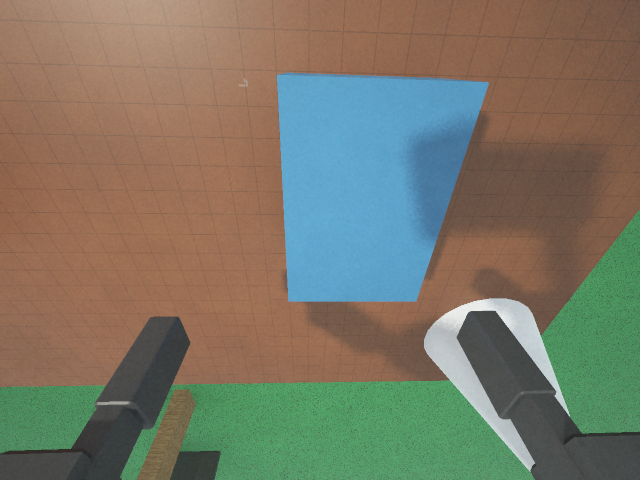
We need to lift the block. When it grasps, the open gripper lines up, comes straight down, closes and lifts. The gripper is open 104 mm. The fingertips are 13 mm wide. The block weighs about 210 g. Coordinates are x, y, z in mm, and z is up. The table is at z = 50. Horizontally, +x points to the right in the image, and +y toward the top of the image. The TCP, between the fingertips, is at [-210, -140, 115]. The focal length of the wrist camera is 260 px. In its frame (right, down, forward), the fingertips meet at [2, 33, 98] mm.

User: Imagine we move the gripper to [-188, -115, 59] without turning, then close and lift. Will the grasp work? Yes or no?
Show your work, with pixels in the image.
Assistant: Open fingertips: [261, 203] and [465, 202]
Their height above the table: 9 mm
Way in: clear.
The fingers overlap it by 30 mm from their tips.
Width at the pads: 63 mm
Once gripped, the pads press on it head-on.
Weight: about 210 g
Center of mass: [357, 197], 8 mm horizontally from the middle of where it's gripped
The pads can hold that.
Answer: Yes

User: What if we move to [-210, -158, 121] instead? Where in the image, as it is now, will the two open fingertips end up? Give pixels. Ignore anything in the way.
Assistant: [193, 373] and [454, 366]

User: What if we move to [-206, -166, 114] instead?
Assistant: [214, 365] and [451, 359]
